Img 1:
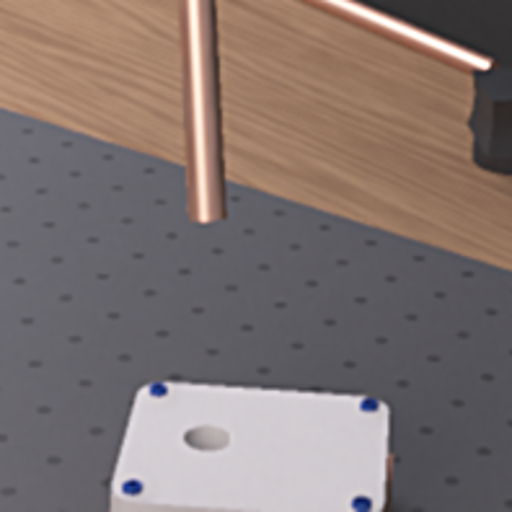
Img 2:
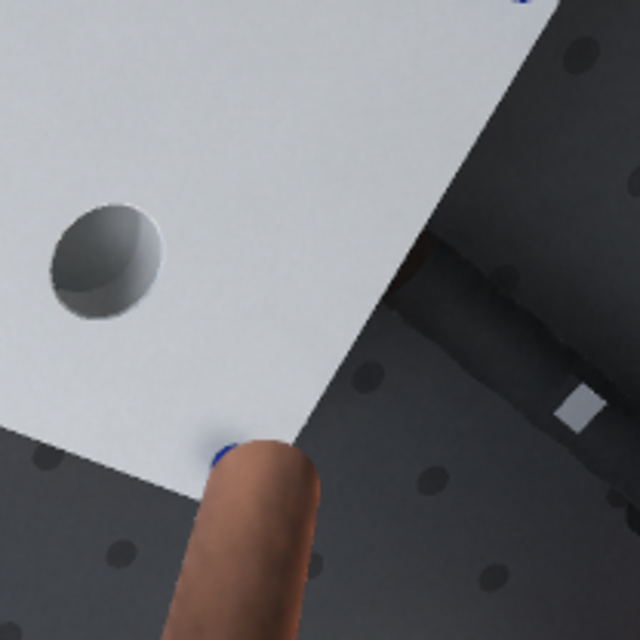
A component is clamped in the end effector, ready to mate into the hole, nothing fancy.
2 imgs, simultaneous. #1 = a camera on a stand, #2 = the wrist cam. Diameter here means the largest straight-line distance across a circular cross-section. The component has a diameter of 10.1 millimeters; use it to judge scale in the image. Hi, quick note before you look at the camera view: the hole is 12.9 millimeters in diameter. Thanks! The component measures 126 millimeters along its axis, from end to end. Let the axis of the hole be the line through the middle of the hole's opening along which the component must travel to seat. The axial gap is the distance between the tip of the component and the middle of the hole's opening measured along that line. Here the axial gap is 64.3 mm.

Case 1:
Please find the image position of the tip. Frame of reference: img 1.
[207, 219]

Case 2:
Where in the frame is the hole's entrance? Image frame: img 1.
[208, 437]

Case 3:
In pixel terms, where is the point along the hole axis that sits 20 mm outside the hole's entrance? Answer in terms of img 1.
[211, 371]

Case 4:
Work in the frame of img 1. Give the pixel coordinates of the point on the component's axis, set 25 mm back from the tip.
[203, 123]

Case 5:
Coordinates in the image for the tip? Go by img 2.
[261, 492]

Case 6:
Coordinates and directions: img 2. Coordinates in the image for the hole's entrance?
[106, 262]

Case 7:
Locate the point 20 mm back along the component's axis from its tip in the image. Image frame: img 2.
[242, 577]

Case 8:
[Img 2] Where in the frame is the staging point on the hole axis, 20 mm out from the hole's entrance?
[149, 313]

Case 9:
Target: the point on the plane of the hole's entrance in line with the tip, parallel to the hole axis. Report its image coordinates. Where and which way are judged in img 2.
[100, 289]

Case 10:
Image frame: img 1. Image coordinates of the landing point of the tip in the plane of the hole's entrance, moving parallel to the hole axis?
[196, 438]

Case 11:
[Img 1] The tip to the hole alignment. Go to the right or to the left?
right

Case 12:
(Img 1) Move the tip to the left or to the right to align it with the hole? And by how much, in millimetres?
3.1 mm right

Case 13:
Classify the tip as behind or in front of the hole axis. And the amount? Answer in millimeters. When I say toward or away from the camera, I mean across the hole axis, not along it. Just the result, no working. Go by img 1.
0.6 mm in front

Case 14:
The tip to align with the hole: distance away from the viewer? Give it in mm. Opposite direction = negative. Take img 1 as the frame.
0.6

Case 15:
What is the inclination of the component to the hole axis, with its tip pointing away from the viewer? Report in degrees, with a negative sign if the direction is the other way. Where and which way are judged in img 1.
-20.2

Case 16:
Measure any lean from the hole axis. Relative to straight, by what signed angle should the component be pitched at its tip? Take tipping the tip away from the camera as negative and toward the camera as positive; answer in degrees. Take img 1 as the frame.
-20.2°
